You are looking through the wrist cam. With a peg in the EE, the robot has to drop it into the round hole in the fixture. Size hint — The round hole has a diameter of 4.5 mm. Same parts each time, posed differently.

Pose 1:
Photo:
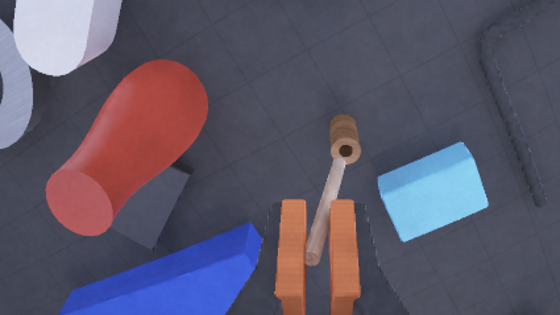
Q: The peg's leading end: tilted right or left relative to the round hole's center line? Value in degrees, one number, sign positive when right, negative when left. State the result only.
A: +10
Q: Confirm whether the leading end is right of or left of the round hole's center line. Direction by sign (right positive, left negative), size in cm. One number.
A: -0.3
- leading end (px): x=339, y=163
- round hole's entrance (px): x=345, y=151
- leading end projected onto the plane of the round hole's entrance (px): x=338, y=149
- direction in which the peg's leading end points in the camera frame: [0.16, -0.31, 0.94]

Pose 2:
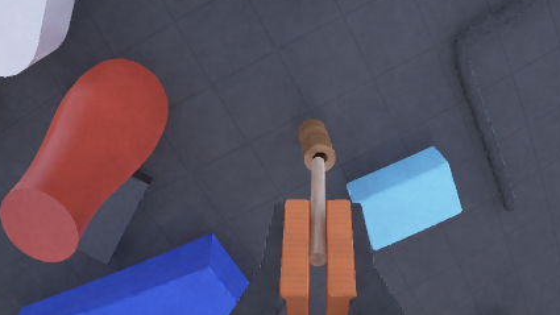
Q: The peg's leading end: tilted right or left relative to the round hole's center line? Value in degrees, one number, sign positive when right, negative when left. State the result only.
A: +7
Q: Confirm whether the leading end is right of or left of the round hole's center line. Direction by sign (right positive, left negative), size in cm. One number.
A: -0.1
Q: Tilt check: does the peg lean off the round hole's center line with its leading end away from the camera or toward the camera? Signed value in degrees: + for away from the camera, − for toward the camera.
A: +2
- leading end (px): x=318, y=162
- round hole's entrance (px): x=319, y=158
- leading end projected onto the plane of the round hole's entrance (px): x=317, y=162
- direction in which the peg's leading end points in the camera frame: [-0.01, -0.31, 0.95]

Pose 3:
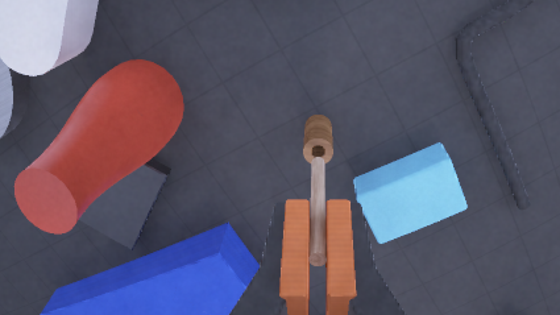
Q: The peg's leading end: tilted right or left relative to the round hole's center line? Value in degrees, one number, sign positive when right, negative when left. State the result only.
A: 0
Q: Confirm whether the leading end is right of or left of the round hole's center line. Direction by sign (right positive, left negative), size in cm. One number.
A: 0.0
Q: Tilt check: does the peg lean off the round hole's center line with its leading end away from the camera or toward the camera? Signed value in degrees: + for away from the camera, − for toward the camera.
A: 0
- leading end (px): x=318, y=162
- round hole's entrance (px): x=318, y=151
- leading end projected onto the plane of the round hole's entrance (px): x=318, y=151
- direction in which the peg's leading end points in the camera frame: [-0.01, -0.31, 0.95]

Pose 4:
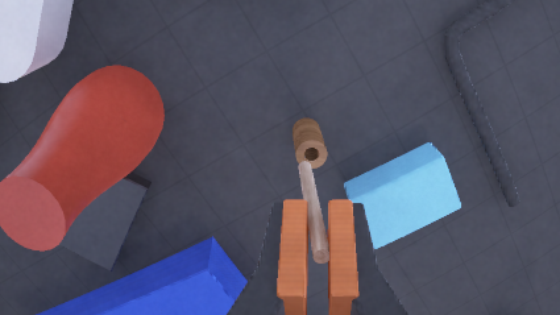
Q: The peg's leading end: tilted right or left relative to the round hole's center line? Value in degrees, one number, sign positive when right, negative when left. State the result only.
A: 0
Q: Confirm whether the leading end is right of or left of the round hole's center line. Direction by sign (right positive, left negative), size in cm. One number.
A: -0.3
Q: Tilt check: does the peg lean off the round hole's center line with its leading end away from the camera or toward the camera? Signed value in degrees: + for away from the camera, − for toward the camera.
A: 0
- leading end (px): x=304, y=166
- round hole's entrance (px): x=311, y=154
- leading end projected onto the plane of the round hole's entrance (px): x=304, y=164
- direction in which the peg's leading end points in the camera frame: [-0.12, -0.26, 0.96]

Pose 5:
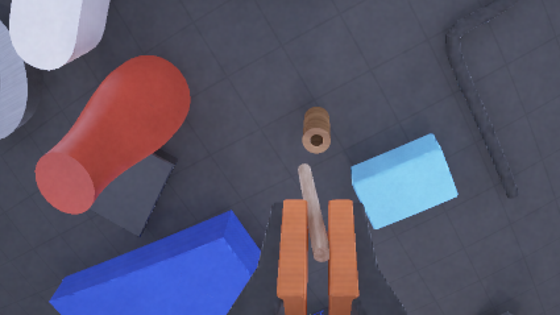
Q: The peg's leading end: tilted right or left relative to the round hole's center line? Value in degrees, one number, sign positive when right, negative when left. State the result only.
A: -6
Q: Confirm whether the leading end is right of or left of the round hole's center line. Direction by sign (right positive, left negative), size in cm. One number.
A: -0.4
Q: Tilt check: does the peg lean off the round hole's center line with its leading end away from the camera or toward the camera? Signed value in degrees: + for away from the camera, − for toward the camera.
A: +5
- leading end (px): x=304, y=169
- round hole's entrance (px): x=316, y=140
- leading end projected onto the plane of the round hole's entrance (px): x=305, y=143
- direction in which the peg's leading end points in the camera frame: [-0.12, -0.24, 0.96]

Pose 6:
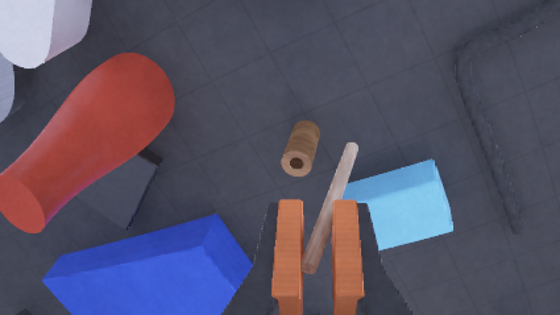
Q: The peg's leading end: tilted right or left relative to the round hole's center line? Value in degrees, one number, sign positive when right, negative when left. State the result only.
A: +7
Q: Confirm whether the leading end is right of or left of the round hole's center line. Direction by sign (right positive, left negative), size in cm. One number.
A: +1.6
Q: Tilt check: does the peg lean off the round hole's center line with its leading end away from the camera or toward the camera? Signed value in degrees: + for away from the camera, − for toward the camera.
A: -7
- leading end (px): x=352, y=147
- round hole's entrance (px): x=296, y=163
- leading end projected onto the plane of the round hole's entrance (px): x=352, y=143
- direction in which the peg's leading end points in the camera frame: [0.25, -0.48, 0.84]

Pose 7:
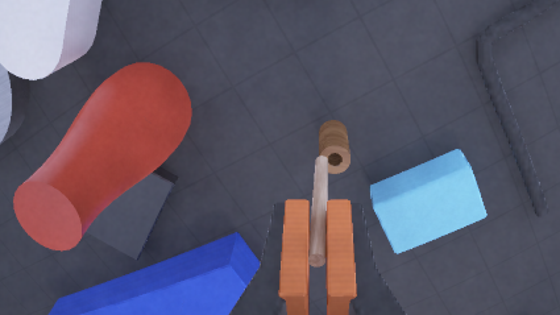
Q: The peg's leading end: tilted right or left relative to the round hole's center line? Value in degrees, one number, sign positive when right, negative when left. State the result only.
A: +2
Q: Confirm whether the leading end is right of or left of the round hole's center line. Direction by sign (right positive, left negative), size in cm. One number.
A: -0.4
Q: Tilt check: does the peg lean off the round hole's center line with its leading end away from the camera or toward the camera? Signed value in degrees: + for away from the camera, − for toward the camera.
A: -1
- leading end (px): x=321, y=161
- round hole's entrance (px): x=334, y=159
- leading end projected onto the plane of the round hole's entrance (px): x=321, y=161
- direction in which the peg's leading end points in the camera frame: [0.02, -0.32, 0.95]

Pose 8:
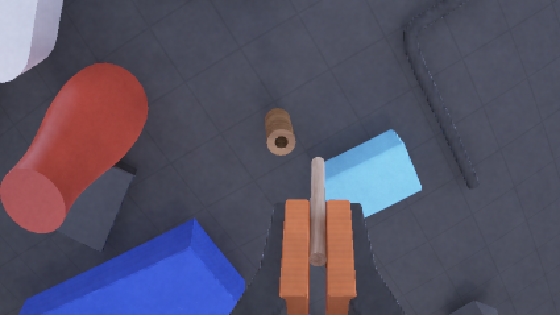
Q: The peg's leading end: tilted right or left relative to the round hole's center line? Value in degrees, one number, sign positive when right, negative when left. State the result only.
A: +8
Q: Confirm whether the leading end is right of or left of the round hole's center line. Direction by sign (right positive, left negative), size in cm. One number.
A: +1.0
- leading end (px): x=318, y=162
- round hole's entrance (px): x=281, y=142
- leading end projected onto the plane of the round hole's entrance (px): x=310, y=138
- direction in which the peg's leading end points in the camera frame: [-0.01, -0.31, 0.95]
